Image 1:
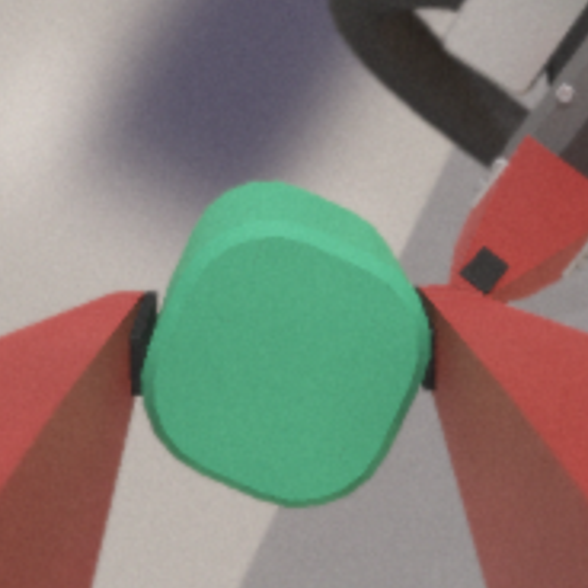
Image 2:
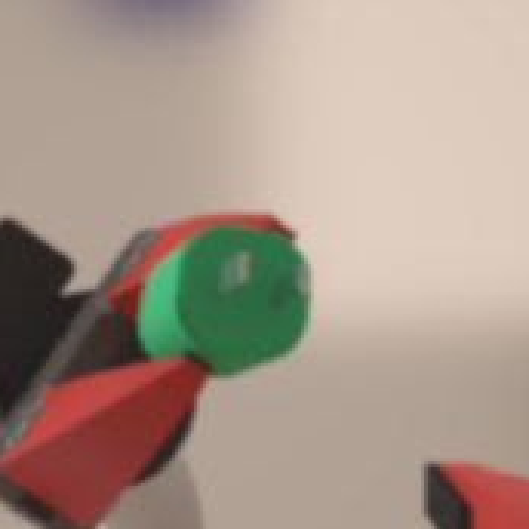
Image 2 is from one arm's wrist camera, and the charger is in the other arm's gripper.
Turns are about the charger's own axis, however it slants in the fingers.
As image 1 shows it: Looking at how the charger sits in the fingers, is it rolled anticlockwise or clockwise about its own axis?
Clockwise
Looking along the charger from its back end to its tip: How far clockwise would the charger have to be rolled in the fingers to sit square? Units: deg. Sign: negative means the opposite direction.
-26
